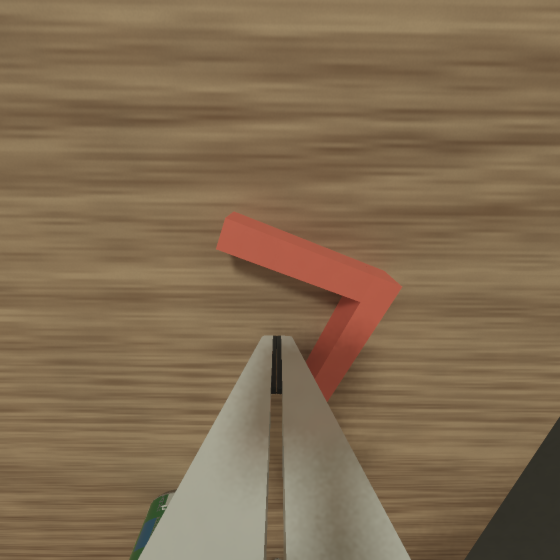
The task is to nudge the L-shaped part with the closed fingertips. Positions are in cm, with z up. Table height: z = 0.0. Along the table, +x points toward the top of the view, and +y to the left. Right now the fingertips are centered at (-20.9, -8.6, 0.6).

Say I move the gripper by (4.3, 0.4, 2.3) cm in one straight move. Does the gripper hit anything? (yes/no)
no

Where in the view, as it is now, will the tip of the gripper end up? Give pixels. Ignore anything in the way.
(267, 290)

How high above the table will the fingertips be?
2.9 cm
